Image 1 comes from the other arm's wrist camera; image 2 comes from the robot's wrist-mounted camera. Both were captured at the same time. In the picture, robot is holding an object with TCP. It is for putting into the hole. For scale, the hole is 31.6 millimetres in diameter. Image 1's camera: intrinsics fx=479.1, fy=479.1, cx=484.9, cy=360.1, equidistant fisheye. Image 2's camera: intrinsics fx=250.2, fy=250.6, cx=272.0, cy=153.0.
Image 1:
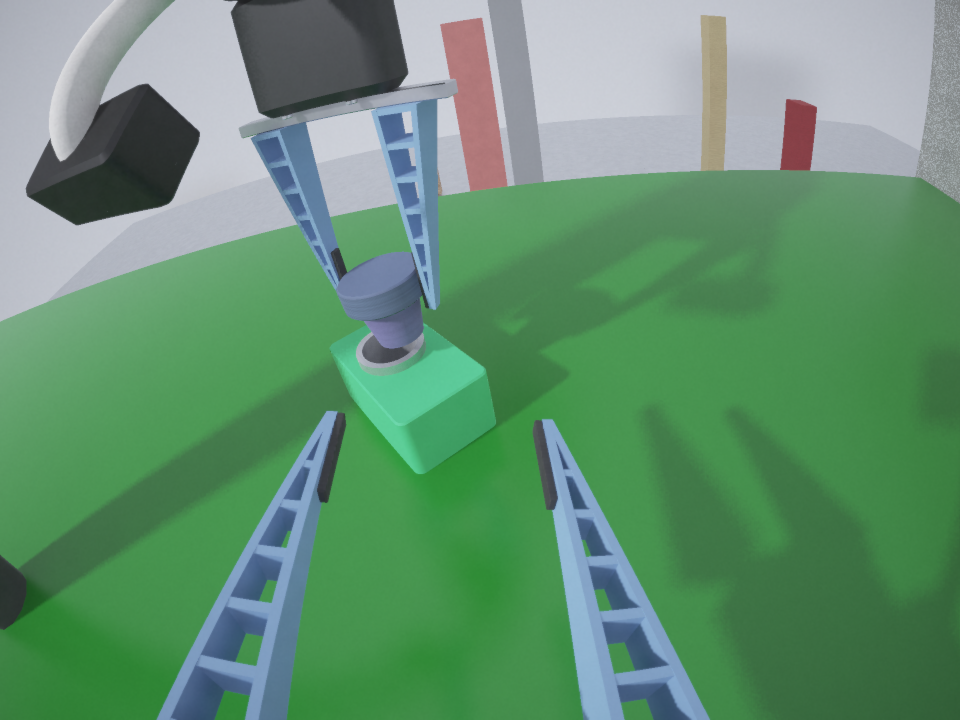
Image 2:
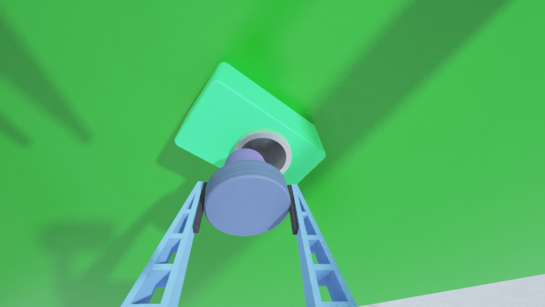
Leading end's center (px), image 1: (401, 333)
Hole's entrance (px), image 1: (389, 344)
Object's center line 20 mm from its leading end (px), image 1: (388, 301)
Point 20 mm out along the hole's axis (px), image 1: (379, 314)
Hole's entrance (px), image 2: (262, 158)
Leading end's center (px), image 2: (244, 164)
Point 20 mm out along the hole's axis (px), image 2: (263, 177)
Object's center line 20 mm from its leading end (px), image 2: (246, 186)
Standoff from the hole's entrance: 10 mm
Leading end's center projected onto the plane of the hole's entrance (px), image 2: (245, 155)
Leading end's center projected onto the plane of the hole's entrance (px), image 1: (406, 348)
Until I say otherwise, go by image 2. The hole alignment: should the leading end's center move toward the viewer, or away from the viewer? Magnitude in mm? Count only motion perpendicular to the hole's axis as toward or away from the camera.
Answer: 2 mm away
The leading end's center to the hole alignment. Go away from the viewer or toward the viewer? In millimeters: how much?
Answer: 2 mm away
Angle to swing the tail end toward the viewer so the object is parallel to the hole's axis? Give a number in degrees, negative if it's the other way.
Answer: 0
